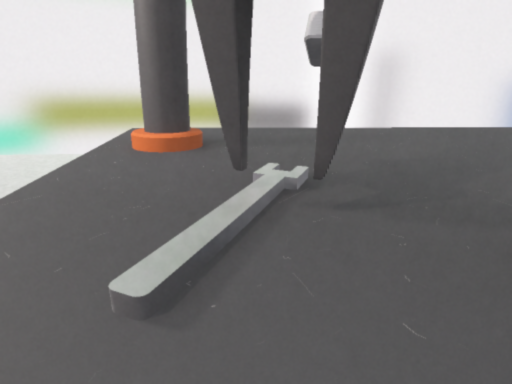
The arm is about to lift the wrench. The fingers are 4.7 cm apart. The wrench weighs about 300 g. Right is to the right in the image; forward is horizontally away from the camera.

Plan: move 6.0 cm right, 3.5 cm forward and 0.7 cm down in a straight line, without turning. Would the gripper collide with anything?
No
